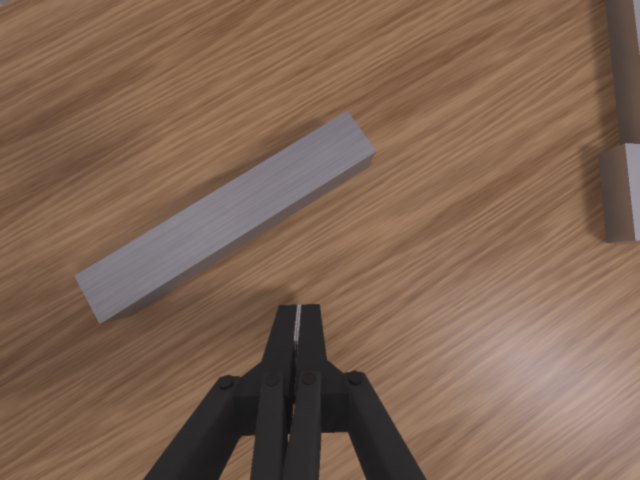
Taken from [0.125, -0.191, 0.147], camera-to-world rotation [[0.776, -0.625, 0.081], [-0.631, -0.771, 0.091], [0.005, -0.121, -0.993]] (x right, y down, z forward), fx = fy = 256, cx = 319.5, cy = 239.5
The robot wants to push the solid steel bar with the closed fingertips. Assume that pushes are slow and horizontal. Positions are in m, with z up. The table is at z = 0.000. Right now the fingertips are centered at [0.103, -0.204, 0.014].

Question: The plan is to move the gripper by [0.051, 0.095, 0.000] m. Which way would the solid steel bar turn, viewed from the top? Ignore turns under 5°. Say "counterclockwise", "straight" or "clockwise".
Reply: counterclockwise
